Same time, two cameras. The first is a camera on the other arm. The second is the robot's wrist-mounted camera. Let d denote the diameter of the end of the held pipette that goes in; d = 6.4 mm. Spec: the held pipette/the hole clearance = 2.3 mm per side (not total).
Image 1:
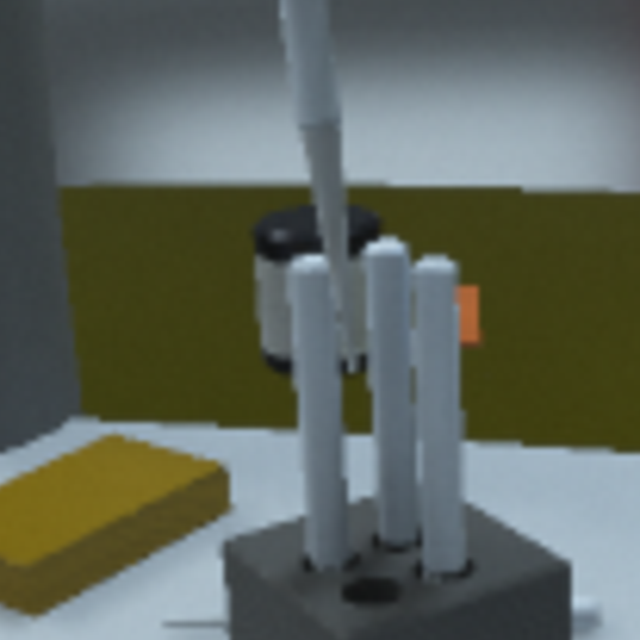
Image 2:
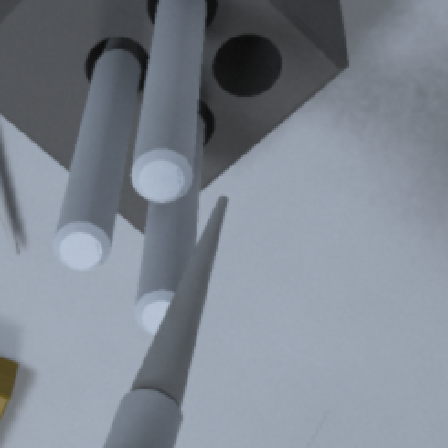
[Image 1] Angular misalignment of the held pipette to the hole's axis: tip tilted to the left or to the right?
Right
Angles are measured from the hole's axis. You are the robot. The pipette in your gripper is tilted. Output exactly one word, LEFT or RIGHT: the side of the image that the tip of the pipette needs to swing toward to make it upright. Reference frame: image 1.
LEFT
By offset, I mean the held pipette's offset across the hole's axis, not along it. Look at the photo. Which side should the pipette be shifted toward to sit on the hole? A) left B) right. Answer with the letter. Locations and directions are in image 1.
B
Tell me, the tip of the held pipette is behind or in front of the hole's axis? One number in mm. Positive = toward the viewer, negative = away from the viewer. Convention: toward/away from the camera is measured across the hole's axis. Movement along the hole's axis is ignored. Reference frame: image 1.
-3.4
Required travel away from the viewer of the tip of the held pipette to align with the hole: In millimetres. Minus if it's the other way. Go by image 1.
-3.4
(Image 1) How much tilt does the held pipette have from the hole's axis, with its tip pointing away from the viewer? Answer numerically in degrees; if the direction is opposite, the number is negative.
-12
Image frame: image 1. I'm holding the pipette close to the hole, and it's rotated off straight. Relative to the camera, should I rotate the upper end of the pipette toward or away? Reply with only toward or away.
toward
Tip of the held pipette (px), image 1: [353, 372]
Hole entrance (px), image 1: [373, 591]
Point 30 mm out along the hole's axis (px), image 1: [364, 428]
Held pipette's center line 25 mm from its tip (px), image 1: [332, 220]
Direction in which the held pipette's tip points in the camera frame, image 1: [0.13, 0.96, 0.25]
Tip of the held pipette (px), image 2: [223, 198]
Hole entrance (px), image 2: [247, 66]
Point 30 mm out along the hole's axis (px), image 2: [246, 155]
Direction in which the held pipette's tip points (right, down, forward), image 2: [0.34, -0.68, 0.65]
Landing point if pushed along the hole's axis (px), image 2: [228, 78]
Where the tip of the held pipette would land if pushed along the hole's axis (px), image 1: [365, 582]
